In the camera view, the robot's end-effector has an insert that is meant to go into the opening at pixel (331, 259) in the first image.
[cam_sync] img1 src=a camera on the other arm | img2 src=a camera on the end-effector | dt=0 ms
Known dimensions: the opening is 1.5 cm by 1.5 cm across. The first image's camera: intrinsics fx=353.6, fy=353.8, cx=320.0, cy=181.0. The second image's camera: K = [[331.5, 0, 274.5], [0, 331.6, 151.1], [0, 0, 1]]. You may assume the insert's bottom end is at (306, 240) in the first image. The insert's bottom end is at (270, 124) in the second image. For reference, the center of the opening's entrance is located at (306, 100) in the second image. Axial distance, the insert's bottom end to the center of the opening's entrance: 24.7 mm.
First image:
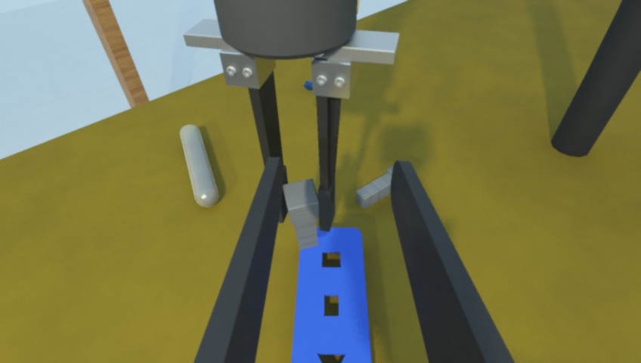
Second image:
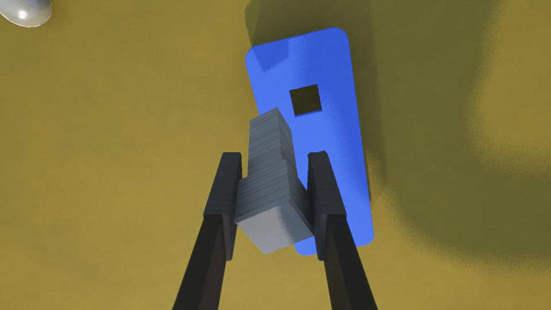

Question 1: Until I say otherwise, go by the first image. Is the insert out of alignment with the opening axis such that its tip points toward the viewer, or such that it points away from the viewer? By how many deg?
Away, 10°
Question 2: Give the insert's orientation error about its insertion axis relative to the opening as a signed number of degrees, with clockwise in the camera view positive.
-16°
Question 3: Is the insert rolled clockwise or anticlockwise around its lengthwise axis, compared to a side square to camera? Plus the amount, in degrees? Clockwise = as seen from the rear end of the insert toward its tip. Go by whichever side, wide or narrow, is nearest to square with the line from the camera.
Anticlockwise, 7°
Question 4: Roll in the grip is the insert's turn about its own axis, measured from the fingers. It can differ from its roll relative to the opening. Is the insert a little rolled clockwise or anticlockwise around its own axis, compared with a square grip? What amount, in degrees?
Anticlockwise, 29°
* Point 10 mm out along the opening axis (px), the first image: (331, 251)
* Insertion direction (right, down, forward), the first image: [0.02, 0.72, 0.69]
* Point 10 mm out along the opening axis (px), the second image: (307, 106)
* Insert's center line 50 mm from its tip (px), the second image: (274, 198)
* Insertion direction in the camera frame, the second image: [0.00, -0.44, 0.90]
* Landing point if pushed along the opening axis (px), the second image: (271, 107)
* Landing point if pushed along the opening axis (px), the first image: (308, 258)
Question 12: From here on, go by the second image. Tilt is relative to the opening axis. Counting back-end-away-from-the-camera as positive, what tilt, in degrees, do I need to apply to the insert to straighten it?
-10 degrees
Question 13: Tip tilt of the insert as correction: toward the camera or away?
As correction, the tip should be tilted 10° away from the camera.
